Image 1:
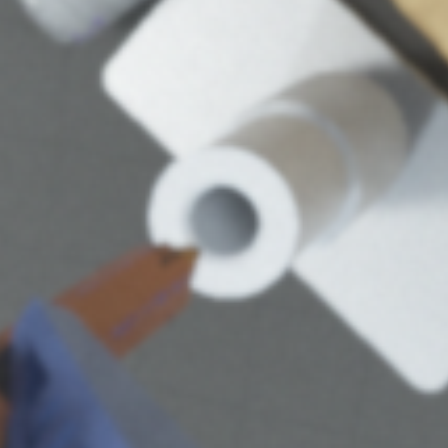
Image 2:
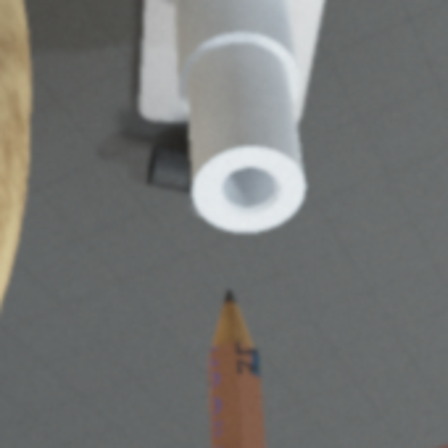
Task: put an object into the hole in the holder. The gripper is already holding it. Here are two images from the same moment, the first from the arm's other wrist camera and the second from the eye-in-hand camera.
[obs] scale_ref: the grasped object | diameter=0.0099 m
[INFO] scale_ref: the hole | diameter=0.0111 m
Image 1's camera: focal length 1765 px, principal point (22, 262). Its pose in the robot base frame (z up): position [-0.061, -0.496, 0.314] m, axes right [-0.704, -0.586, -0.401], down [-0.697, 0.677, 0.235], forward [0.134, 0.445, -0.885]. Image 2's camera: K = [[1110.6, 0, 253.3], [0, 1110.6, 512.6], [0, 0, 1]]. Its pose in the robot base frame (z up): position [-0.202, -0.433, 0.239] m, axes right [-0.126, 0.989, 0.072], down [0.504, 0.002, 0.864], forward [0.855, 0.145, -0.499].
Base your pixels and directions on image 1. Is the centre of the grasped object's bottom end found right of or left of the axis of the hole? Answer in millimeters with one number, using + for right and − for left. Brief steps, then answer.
Leading end at (198, 249), hole at (222, 222)
Gap along the axis ≈ 28.6 mm
Pushed straight in, it lands at (259, 204)
Its miss has a component of 36.7 px right
Scale that way ≈ 6.61 px/mm
Offset = 36.7 / 6.61 = 5.6 mm
Final answer: 5.6
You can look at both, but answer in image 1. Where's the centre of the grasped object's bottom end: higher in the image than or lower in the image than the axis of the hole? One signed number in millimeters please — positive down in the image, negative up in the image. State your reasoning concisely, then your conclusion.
Leading end at (198, 249), hole at (222, 222)
Gap along the axis ≈ 28.6 mm
Pushed straight in, it lands at (259, 204)
Its miss has a component of 21.2 px up in the image
Scale that way ≈ 6.65 px/mm
Offset = 21.2 / 6.65 = 3.2 mm
Final answer: -3.2
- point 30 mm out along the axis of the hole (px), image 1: (154, 271)
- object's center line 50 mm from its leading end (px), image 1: (55, 351)
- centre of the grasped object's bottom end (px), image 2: (229, 291)
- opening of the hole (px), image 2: (249, 191)
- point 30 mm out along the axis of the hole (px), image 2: (260, 305)
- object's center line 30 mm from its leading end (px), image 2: (236, 423)
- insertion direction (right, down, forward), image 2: [-0.07, -0.86, 0.50]
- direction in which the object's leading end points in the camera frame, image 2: [-0.05, -0.87, 0.50]
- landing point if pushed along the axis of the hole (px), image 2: (220, 181)
